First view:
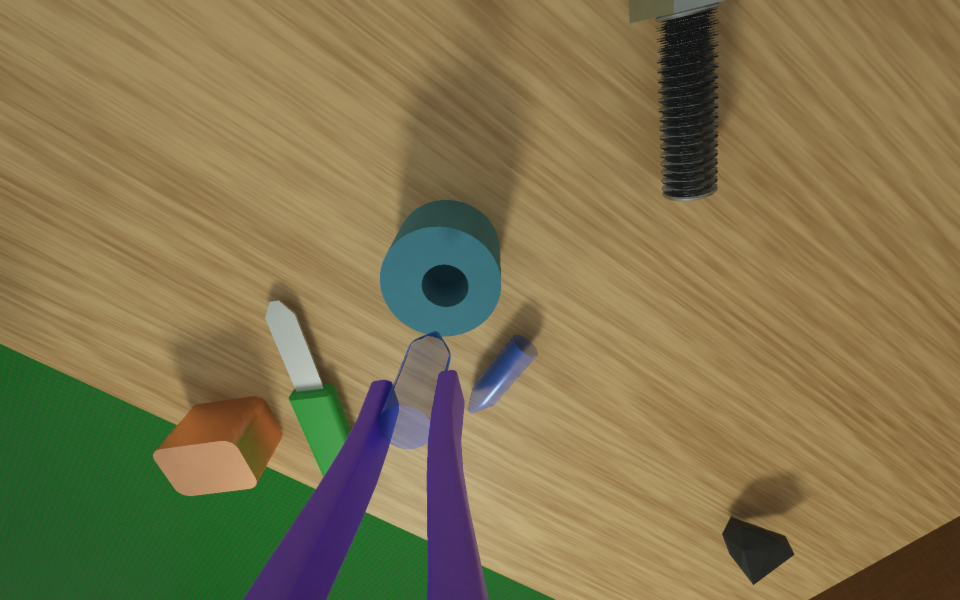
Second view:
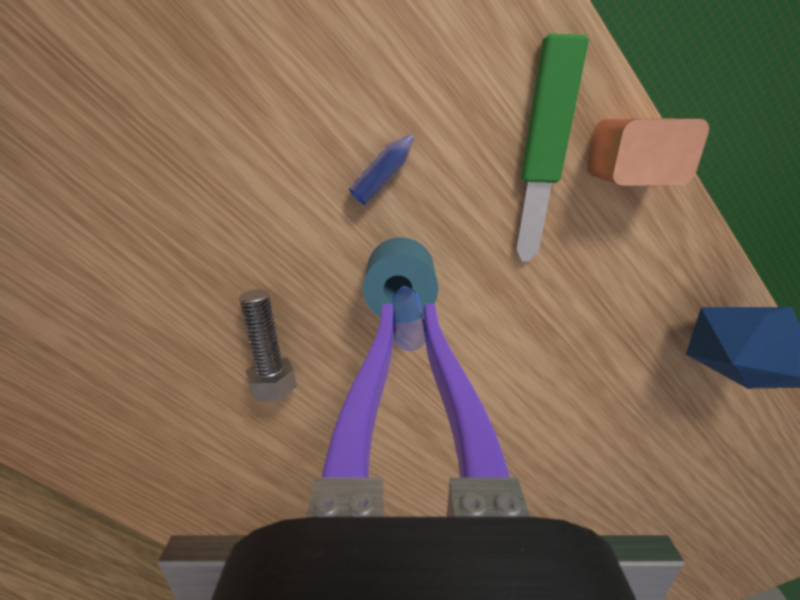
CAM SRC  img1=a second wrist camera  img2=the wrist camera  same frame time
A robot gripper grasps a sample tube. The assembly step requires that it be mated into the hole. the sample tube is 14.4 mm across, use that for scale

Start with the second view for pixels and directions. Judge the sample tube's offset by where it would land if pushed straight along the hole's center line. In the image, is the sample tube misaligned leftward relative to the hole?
No
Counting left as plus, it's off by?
-3.7 mm
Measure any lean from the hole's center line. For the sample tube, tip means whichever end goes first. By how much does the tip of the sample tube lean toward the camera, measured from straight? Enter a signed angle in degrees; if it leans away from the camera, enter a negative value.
2.7°
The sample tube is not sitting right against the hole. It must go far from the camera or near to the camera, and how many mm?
Far from the camera, by 8.9 mm.
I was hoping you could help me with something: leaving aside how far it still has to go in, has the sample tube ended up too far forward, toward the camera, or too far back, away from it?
forward
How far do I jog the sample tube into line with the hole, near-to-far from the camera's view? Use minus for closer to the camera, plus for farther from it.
+8.9 mm
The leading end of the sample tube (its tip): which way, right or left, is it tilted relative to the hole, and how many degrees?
Left, 2.5°
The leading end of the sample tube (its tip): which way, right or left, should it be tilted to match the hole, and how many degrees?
Right, 2.5°
